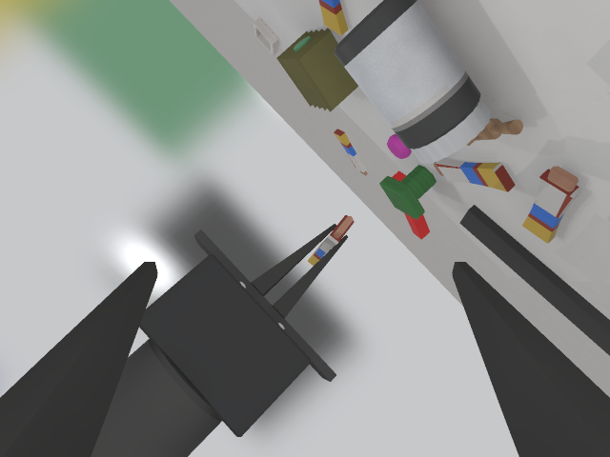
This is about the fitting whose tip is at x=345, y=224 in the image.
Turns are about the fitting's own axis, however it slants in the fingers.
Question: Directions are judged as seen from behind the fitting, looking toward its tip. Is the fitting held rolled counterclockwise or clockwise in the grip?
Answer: Clockwise

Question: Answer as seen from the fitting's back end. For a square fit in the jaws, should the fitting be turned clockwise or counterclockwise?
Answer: Counterclockwise
